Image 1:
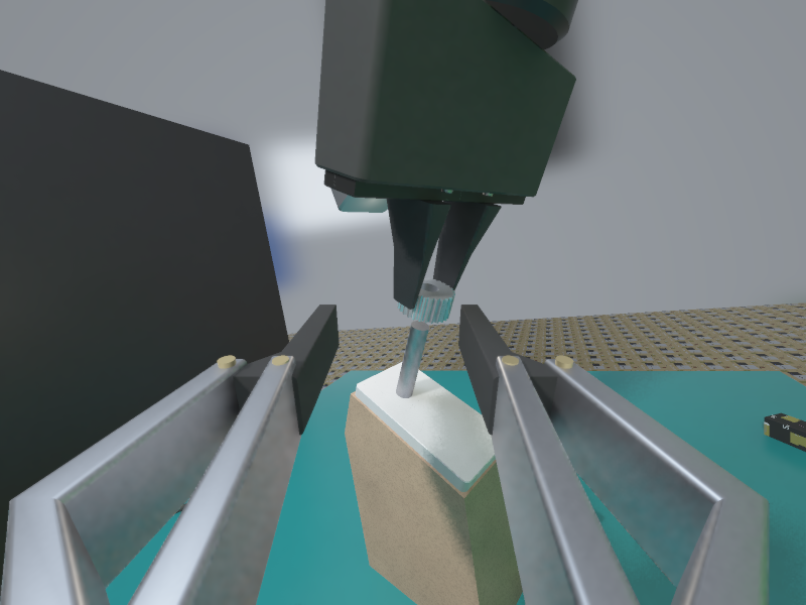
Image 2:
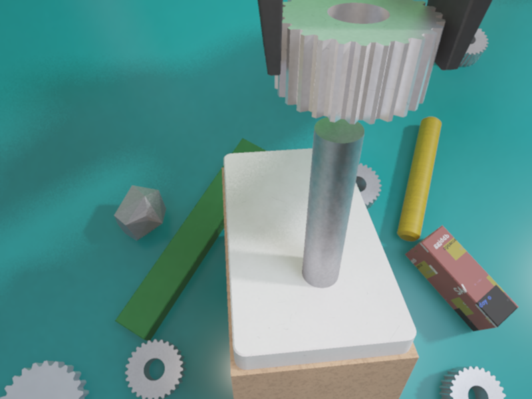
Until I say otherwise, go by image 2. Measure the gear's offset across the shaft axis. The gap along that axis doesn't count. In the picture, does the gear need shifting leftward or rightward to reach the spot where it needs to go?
It needs shifting leftward.
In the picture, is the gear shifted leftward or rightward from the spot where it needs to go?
It's shifted rightward.
